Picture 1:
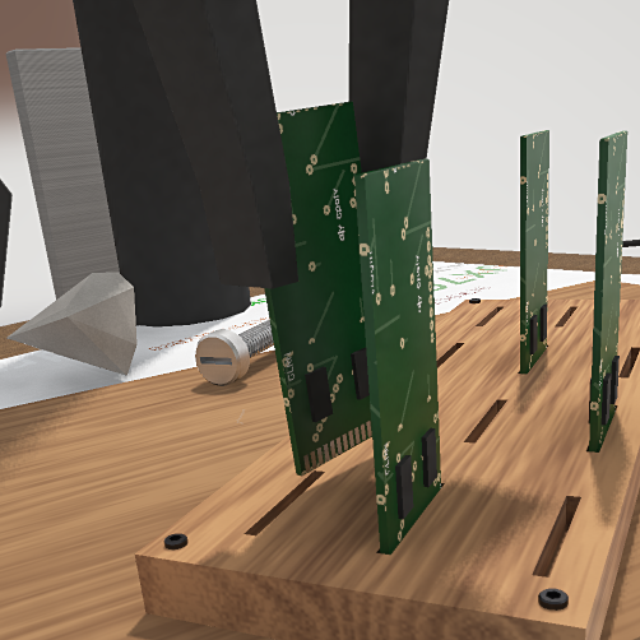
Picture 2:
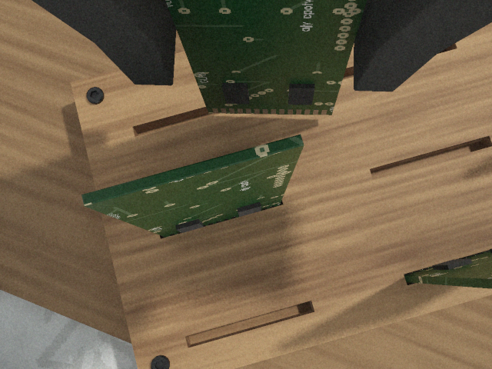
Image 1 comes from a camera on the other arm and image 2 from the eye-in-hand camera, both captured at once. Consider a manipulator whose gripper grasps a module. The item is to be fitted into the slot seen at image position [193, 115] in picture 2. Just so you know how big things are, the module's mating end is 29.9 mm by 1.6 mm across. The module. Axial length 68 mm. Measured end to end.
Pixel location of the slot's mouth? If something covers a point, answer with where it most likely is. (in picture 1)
[287, 500]
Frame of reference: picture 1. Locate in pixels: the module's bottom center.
[347, 449]
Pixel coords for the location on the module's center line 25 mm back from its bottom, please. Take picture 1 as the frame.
[330, 336]
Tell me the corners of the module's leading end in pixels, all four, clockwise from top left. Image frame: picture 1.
[296, 475], [387, 424], [392, 425], [302, 476]
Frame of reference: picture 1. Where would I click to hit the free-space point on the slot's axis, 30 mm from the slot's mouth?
[271, 356]
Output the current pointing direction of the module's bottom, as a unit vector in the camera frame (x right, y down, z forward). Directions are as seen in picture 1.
[0.15, 0.92, 0.37]
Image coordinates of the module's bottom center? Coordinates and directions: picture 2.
[269, 111]
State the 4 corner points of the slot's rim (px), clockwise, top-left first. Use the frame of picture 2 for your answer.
[132, 126], [250, 94], [253, 104], [134, 136]
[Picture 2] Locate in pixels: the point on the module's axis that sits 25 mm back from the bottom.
[268, 70]
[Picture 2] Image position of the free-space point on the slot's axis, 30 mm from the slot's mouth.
[176, 72]
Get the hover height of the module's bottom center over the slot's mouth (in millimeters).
4.4
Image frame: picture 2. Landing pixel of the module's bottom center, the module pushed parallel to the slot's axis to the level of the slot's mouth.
[269, 116]
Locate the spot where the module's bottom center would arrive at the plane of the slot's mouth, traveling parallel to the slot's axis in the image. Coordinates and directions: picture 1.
[348, 468]
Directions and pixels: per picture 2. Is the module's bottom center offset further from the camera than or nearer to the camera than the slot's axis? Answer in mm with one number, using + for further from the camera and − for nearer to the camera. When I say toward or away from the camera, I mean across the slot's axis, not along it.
-3.0
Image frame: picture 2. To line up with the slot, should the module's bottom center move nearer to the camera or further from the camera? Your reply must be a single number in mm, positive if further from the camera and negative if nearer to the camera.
3.0
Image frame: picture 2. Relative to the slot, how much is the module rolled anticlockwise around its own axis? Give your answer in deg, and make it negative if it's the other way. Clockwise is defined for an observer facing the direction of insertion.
-18
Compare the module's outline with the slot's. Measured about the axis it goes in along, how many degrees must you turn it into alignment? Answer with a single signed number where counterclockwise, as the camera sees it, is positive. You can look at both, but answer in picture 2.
+18 degrees
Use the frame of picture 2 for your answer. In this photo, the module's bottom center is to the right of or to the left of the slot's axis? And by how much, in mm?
19.0 mm right
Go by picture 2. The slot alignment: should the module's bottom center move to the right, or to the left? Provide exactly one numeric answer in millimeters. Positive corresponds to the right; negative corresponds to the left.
-19.0
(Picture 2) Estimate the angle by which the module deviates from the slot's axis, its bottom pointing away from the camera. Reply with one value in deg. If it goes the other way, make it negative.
-3
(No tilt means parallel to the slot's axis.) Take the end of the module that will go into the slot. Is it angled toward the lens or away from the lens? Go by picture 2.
Toward the lens
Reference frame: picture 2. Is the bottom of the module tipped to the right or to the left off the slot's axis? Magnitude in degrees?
2° right
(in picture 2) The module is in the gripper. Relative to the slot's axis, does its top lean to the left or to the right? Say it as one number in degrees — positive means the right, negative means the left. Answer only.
-2
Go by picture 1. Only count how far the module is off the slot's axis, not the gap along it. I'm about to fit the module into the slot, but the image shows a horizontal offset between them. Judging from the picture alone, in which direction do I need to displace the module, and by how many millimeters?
Left, 13.3 mm.
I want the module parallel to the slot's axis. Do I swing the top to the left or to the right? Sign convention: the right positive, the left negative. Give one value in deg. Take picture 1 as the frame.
3
